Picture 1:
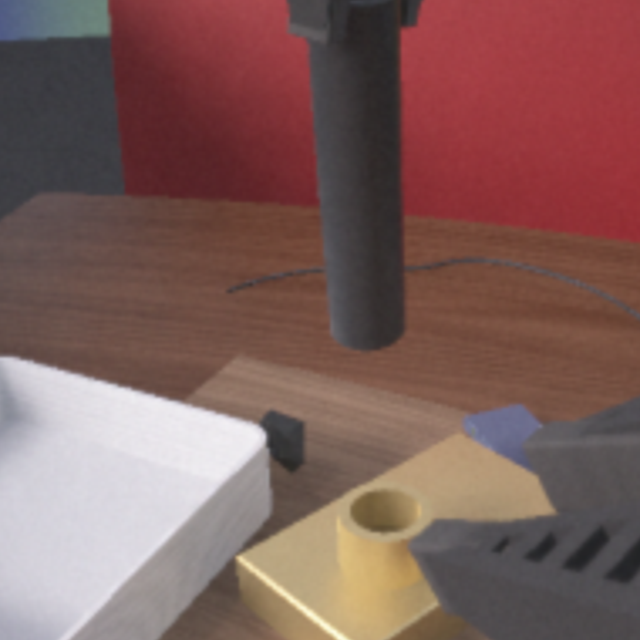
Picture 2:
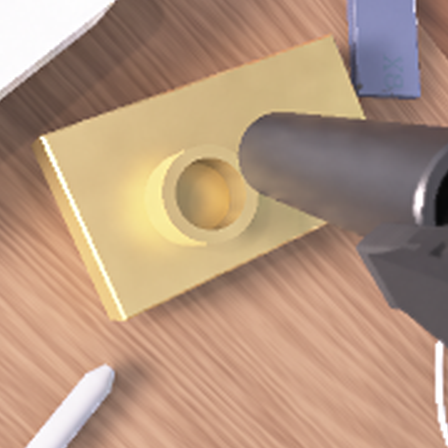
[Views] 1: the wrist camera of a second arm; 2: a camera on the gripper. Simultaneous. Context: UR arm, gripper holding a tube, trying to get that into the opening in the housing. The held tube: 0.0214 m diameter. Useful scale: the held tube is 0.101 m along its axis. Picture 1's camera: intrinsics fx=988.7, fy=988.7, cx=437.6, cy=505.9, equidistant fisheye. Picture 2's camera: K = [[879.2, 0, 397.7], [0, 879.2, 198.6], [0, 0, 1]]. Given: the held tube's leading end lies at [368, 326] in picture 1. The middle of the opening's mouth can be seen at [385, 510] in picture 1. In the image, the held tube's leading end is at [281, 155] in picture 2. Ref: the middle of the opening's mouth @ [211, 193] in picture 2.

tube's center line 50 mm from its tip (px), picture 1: [360, 175]
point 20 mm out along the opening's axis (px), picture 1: [385, 459]
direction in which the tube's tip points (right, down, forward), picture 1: [-0.01, 0.63, 0.78]
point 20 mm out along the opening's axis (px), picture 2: [233, 187]
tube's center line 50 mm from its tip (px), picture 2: [354, 174]
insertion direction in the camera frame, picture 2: [-0.50, 0.08, 0.86]
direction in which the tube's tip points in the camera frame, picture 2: [-0.40, -0.12, 0.91]
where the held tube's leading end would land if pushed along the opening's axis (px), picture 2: [199, 181]
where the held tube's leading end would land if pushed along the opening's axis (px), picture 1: [370, 506]

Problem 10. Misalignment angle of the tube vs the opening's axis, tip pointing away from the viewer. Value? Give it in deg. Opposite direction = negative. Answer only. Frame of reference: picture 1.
12.9

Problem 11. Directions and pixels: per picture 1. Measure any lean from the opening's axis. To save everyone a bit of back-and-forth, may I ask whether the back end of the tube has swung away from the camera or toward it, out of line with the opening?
Toward

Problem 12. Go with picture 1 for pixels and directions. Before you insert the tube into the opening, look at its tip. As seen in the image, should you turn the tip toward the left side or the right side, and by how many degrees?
The left side, 2.0 degrees

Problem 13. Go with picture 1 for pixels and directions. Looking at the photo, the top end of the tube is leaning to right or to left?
left

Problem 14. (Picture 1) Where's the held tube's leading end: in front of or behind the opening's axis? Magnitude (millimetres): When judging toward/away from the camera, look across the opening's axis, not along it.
behind, 2 mm
